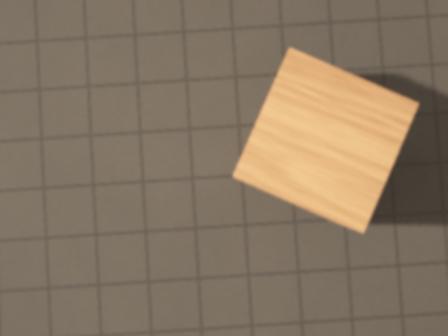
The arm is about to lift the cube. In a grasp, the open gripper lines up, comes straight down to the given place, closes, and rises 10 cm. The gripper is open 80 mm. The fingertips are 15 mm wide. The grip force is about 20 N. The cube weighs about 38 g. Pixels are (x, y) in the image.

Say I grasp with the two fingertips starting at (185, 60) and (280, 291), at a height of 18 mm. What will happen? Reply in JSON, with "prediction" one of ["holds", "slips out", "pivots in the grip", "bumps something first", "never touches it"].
{"prediction": "slips out"}
